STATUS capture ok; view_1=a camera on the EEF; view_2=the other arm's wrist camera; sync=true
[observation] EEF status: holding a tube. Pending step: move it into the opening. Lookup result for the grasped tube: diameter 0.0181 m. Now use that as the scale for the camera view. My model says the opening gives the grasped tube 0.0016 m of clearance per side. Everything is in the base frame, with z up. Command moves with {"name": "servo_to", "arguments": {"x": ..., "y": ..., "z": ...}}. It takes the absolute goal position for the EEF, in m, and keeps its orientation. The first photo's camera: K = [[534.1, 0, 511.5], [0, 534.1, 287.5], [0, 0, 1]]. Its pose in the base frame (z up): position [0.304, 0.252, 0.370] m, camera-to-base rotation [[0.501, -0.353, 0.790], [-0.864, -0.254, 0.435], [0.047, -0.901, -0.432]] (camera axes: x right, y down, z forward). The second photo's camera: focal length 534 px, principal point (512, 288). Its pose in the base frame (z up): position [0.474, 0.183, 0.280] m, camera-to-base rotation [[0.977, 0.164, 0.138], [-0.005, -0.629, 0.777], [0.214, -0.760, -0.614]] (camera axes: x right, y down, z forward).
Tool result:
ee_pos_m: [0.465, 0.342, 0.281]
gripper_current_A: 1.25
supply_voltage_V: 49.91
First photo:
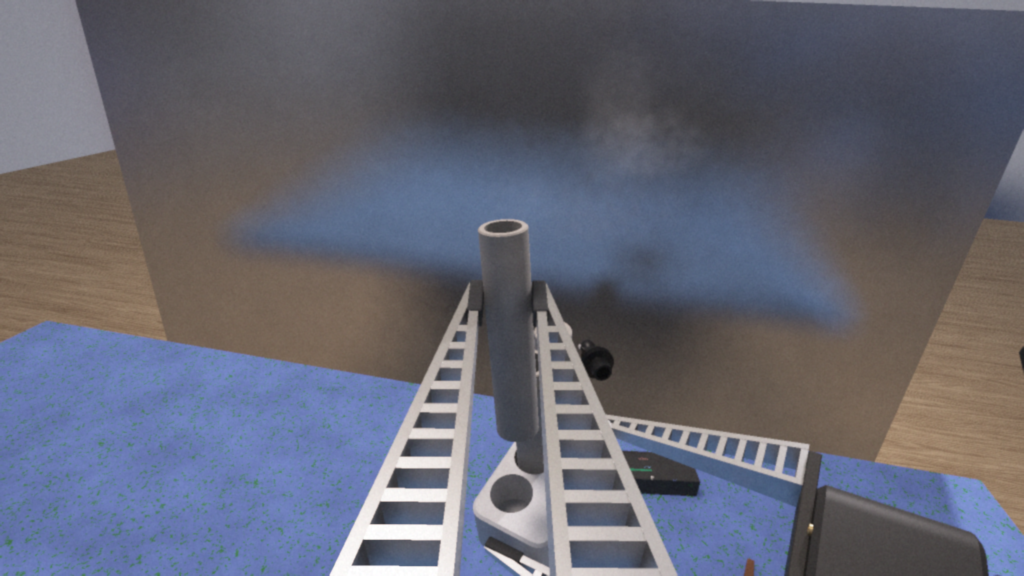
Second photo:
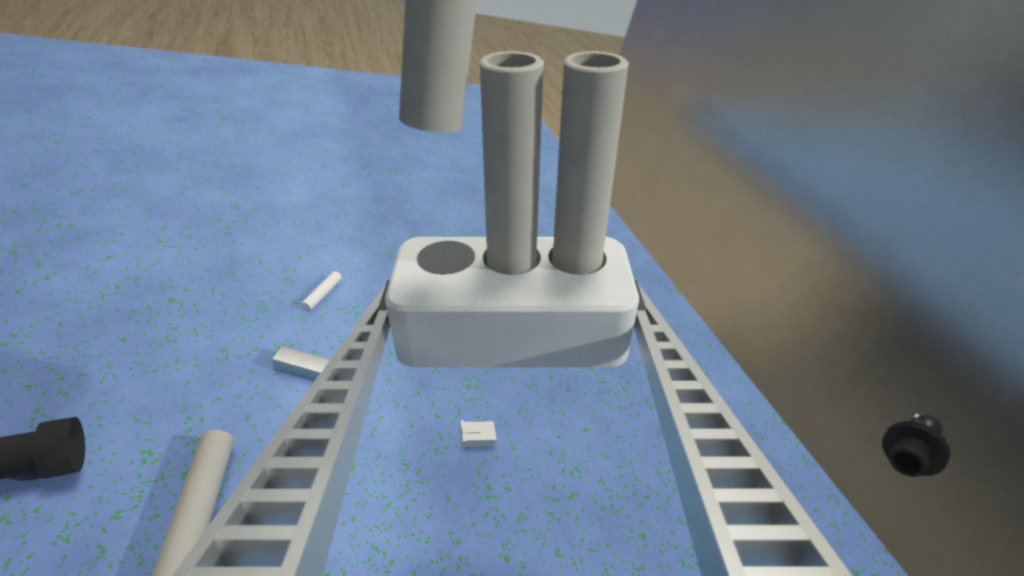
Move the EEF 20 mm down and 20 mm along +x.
{"name": "servo_to", "arguments": {"x": 0.485, "y": 0.342, "z": 0.261}}
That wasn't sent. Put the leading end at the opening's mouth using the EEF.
{"name": "servo_to", "arguments": {"x": 0.476, "y": 0.349, "z": 0.229}}
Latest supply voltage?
49.91 V
